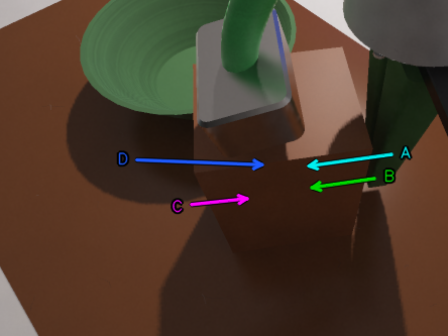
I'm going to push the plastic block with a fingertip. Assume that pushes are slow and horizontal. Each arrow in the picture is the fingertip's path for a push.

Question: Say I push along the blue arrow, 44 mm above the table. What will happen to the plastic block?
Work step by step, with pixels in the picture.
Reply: The push goes from (136, 159) to (261, 164).
In the picture, it goes mostly right.
The center of mass is at (282, 159). Projected to the push's height, it's at (283, 165).
The push's line passes through the center of mass.
Pushing right, through the center of mass, slides it with almost no turn.
Answer: It slides along with almost no turn.
